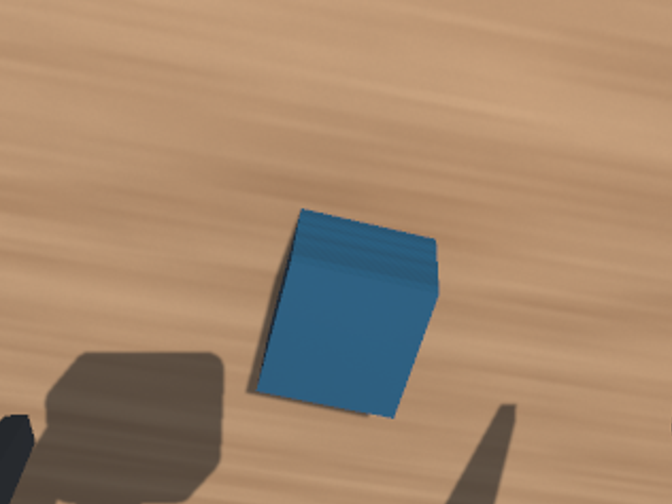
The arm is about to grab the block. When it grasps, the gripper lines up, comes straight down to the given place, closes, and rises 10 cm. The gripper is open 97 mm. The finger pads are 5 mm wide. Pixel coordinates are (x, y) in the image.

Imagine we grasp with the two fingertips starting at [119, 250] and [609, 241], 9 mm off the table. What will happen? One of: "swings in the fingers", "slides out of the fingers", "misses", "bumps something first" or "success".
slides out of the fingers
